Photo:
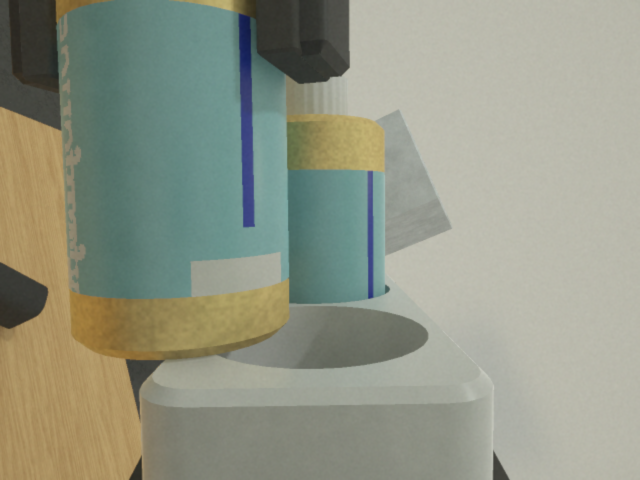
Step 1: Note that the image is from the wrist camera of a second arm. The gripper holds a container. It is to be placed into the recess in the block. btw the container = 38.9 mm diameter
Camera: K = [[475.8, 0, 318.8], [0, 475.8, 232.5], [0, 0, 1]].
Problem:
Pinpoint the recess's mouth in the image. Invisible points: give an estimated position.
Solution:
(314, 330)
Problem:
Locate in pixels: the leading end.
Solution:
(187, 329)
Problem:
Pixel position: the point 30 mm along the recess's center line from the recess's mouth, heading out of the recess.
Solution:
(312, 169)
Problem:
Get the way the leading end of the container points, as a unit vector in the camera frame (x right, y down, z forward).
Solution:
[0.01, 1.00, 0.07]
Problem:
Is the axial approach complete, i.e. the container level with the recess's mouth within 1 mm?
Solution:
yes
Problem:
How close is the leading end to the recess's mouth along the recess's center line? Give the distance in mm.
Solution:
0 mm
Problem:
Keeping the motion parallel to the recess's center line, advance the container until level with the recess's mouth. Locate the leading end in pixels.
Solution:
(187, 330)
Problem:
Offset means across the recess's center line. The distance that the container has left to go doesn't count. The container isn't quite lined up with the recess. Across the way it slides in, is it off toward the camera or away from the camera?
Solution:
away
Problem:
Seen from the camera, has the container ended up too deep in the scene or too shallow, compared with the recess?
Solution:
Too deep
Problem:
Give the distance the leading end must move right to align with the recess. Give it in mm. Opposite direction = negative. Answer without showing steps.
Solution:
+24
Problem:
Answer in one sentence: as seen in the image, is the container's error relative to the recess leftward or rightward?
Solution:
Its error is leftward.
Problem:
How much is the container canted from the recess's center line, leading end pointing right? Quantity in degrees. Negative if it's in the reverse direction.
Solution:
0
